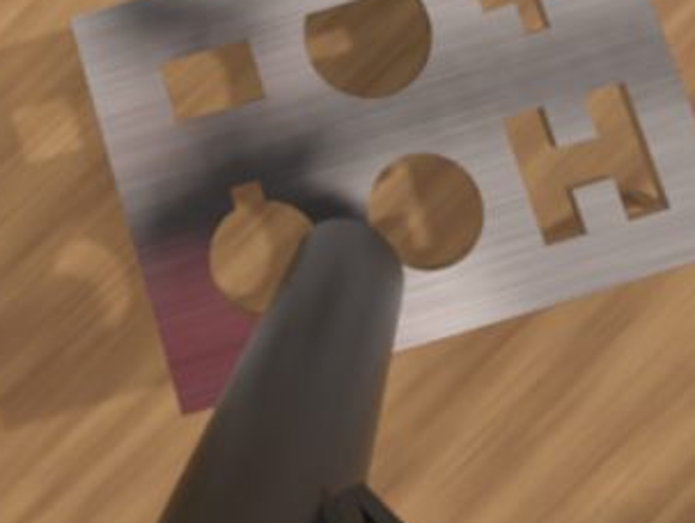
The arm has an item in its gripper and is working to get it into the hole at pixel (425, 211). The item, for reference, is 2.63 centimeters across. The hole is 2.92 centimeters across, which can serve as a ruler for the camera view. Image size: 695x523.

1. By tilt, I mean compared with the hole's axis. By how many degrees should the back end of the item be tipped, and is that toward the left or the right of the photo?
17°, toward the right.
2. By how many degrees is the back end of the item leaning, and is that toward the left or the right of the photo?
17°, toward the left.
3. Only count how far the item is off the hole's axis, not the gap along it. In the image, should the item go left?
No
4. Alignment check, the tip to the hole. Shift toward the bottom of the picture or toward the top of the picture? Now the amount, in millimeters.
Up, 11 mm
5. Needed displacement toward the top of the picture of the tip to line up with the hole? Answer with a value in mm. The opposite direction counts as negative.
11
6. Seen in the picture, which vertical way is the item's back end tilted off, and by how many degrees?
Down, 8°
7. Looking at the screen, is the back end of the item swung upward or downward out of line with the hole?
downward
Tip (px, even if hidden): (349, 270)
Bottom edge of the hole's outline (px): (427, 271)
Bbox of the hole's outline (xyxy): [368, 153, 484, 271]
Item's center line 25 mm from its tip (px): (332, 319)
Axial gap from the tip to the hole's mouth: 13 mm
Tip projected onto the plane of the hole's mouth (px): (341, 255)
